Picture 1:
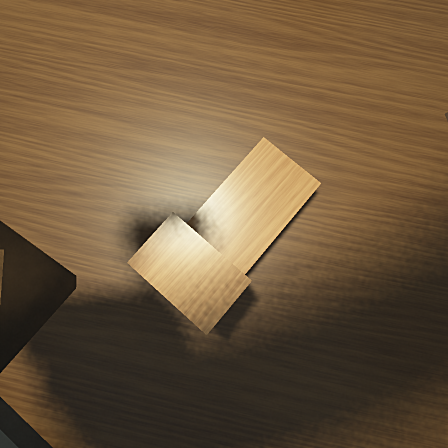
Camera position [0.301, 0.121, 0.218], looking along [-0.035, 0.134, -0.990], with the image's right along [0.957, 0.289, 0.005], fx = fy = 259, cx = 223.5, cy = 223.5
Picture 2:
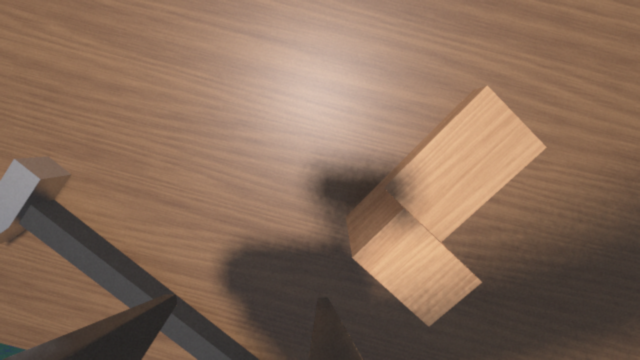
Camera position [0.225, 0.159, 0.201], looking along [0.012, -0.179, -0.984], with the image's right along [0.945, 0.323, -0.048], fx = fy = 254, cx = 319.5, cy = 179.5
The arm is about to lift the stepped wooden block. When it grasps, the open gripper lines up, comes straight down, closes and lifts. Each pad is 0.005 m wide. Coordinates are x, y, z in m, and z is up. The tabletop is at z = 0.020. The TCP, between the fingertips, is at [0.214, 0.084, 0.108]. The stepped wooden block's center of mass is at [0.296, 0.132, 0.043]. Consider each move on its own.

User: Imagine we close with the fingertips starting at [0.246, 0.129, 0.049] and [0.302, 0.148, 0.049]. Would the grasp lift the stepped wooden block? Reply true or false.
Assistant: false

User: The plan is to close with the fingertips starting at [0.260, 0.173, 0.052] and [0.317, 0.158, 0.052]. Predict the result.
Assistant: The fingers miss it, and close on air.

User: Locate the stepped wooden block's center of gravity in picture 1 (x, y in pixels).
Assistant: [220, 242]

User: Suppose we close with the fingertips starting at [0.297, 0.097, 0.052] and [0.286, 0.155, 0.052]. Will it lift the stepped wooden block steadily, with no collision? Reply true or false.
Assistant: false

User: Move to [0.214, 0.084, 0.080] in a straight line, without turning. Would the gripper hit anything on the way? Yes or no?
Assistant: No

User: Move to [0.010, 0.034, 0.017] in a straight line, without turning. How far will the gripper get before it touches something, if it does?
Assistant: About 0.171 m

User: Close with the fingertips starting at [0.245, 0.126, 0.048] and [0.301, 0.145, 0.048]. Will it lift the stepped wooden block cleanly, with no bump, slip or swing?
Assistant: No.

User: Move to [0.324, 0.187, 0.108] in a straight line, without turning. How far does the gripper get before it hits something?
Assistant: All the way

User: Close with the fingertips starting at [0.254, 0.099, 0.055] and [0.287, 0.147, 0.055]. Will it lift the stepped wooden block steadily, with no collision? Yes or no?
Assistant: Yes
